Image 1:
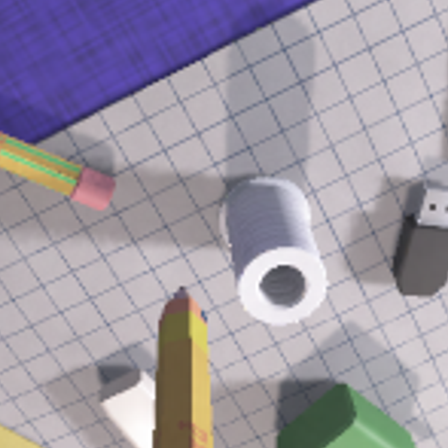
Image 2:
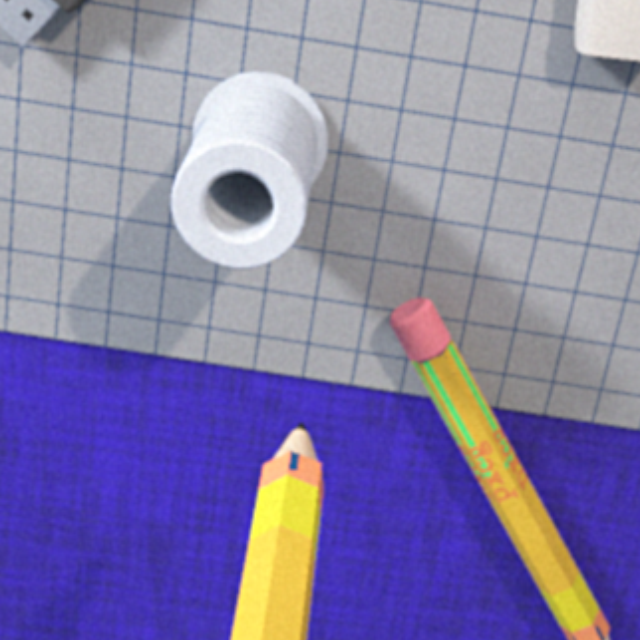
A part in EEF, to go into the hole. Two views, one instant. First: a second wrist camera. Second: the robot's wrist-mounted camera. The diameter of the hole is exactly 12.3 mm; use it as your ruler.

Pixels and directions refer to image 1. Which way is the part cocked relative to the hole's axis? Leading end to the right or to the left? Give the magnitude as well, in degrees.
1° right

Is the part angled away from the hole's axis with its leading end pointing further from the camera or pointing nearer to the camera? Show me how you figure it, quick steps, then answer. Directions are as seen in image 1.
Leading end at x=182, y=287
50 mm back along its center line: x=182, y=409
If it were straight, that would be at x=191, y=428
The difference has a component of 19.0 px nearer to the camera
At about 4.4 px/mm, that's 19.0 / 4.4 = 4.3 mm
Its tail end leans asin(4.3 / 50) = 5° that way, so its leading end points further from the camera
So: Further

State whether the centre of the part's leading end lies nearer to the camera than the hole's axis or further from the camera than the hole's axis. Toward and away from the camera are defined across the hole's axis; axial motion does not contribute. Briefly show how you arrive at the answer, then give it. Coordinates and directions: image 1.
Image 1: leading end at x=182, y=287, hole at x=282, y=287
Image 2: leading end at x=301, y=425, hole at x=238, y=206
Let g be the gap along the axis, d the offset away from image 1's camera, and s the offset to the right in image 1
s ≈ -23.9 mm
In image 1 it looks -5.5 mm out along the axis: 0.52 g + 0.85 d + 0.08 s = -5.5
In image 2 it looks 30.8 mm out along the axis: 0.35 g - 0.93 d - 0.13 s = 30.8
Solving: g = 25.9 mm, d = -20.0 mm
So: Nearer
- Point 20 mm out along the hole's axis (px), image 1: x=293, y=328
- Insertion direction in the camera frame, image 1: [-0.04, -0.36, 0.93]
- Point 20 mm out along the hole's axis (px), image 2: x=225, y=247
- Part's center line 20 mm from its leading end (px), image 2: x=290, y=499
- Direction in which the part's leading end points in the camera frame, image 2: [0.03, -0.48, 0.88]
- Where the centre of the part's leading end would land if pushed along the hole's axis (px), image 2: x=310, y=355
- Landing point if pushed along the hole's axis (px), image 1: x=179, y=235
